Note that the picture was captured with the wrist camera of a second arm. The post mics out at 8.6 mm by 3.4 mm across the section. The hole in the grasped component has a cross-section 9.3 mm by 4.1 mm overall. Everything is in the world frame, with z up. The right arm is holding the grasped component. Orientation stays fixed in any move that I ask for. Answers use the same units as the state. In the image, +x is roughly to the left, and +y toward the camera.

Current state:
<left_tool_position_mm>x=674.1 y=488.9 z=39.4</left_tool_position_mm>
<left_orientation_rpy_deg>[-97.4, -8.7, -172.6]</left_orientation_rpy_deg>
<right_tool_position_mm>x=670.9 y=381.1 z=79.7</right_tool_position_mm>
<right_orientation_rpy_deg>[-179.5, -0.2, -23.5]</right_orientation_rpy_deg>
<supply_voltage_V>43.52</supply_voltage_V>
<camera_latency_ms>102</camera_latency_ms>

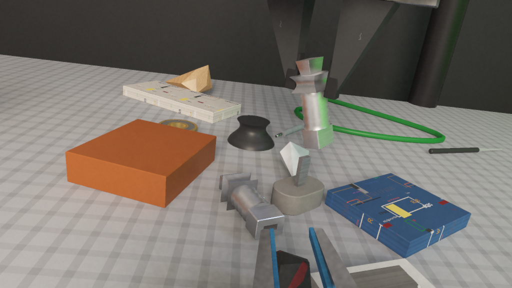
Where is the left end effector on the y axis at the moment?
488.9 mm
